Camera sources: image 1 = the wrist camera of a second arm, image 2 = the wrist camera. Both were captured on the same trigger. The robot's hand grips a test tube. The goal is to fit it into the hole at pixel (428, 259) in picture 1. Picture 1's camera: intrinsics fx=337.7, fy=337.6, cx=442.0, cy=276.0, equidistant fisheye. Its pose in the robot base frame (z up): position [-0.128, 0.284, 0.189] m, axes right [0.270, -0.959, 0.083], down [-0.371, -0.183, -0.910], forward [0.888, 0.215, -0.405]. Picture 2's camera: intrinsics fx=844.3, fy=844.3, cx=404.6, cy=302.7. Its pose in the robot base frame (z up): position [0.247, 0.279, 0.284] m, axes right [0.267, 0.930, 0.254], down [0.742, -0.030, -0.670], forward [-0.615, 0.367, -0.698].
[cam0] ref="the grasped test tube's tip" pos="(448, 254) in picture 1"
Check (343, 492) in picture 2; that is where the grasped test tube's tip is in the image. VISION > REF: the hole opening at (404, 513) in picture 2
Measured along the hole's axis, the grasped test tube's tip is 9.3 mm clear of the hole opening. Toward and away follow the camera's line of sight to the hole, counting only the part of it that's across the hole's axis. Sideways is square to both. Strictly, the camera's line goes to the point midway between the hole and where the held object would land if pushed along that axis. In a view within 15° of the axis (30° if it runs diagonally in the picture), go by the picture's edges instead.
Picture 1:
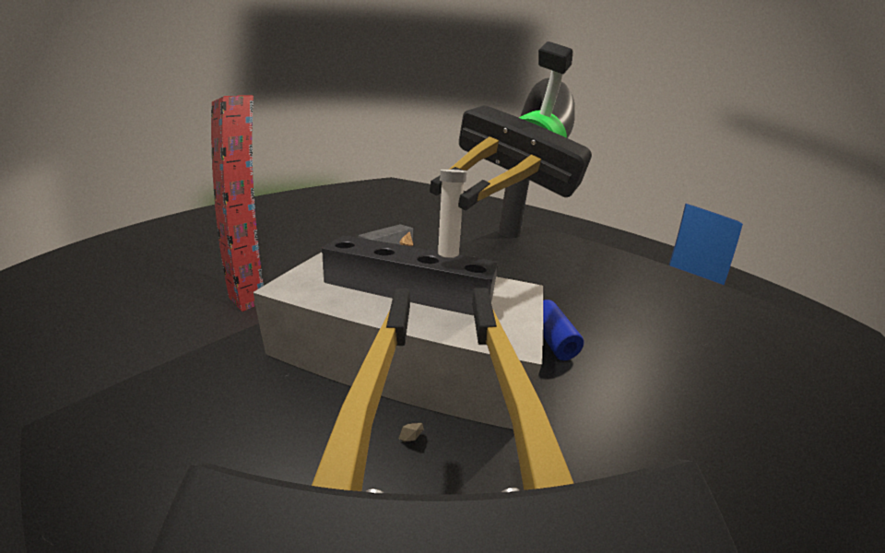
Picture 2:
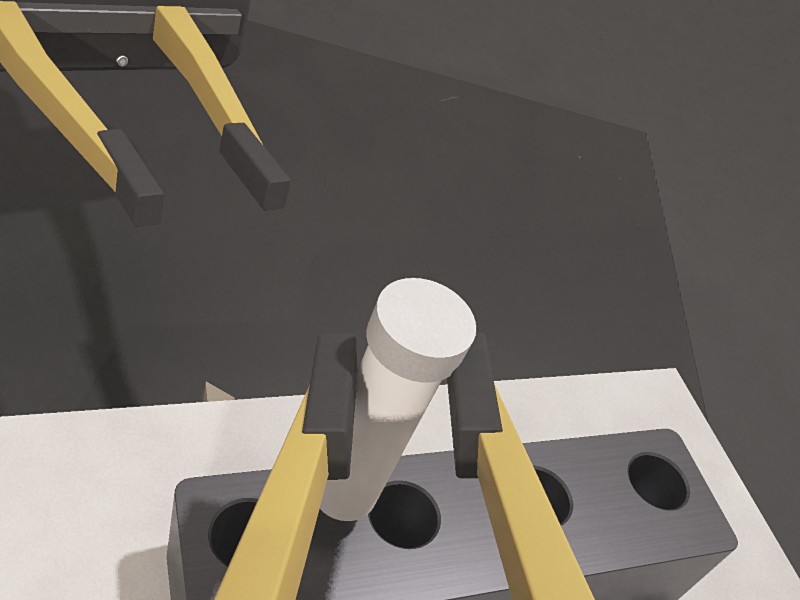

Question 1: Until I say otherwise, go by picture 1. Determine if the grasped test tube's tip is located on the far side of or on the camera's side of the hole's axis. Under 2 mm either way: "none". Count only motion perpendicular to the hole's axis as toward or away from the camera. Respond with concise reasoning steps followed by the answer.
Picture 1: leading end at (448, 254), hole at (428, 259)
Picture 2: leading end at (343, 492), hole at (404, 513)
Let g be the gap along the axis, d the offset away from picture 1's camera, and s the offset to the right in picture 1
s ≈ 17.5 mm
In picture 1 it looks 5.4 mm out along the axis: 0.93 g + 0.36 d - 0.01 s = 5.4
In picture 2 it looks -17.2 mm across the axis (right is positive): 0.82 d - 0.58 s = -17.2
Solving: g = 9.3 mm, d = -8.6 mm
So: Camera's side
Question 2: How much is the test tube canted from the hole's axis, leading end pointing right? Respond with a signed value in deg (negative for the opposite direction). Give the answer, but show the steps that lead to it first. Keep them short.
Leading end at (448, 254)
50 mm back along its center line: (451, 197)
If it were straight, that would be at (453, 198)
The difference has a component of 1.8 px left
At about 1.21 px/mm, that's 1.8 / 1.21 = 1.5 mm
Its rear end leans asin(1.5 / 50) = 2° that way, so its leading end points right
So: 2
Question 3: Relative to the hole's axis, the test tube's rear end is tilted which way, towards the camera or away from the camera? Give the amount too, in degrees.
1 deg away
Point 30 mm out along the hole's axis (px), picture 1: (430, 227)
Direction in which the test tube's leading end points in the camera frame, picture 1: [-0.05, 0.92, 0.38]
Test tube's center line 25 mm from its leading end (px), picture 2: (367, 441)
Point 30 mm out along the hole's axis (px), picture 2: (434, 455)
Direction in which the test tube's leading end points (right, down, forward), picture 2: [-0.29, 0.66, 0.70]
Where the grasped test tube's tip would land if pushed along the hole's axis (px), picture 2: (336, 509)
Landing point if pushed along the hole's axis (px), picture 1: (447, 264)
